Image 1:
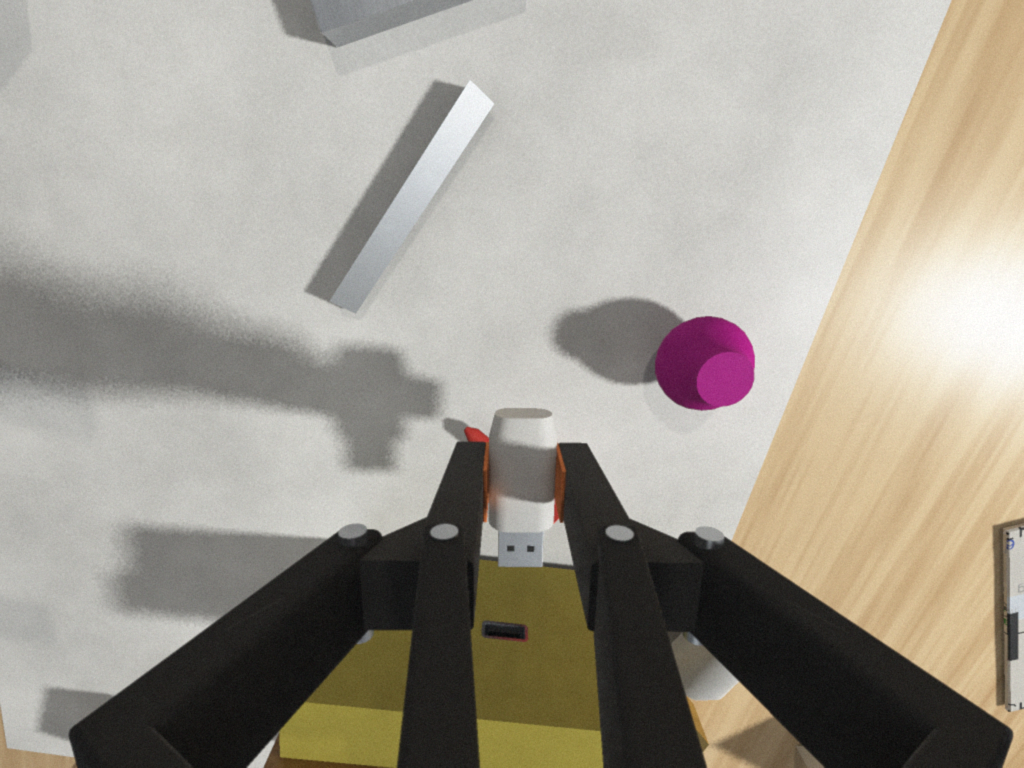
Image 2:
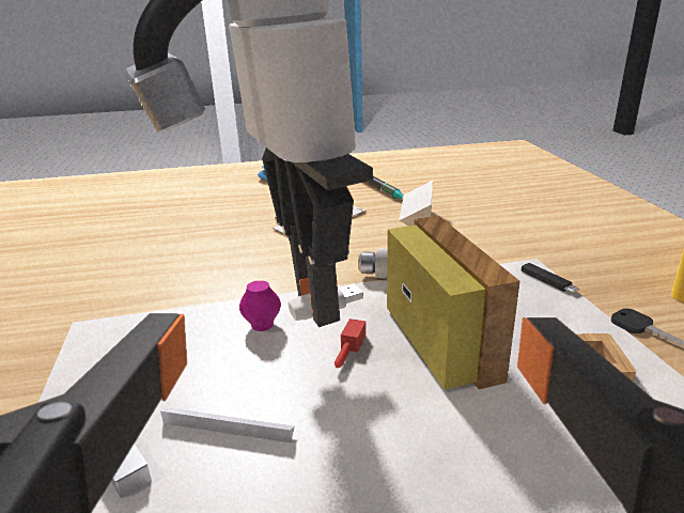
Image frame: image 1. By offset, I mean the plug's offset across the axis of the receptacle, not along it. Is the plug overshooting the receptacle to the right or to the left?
right
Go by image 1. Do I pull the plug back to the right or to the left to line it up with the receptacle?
left
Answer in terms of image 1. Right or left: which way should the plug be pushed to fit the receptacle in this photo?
It should be pushed to the left.
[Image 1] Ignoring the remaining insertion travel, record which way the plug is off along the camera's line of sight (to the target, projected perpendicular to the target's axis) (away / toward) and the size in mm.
Toward, 7 mm
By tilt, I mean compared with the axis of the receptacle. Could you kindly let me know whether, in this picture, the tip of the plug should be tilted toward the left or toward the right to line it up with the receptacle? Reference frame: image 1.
The tip should be tilted toward the left.
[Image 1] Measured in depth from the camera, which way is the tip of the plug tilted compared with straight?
Toward the camera
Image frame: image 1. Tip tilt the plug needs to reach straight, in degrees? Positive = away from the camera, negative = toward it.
+2°
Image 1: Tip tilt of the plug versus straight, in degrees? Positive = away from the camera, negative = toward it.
-2°
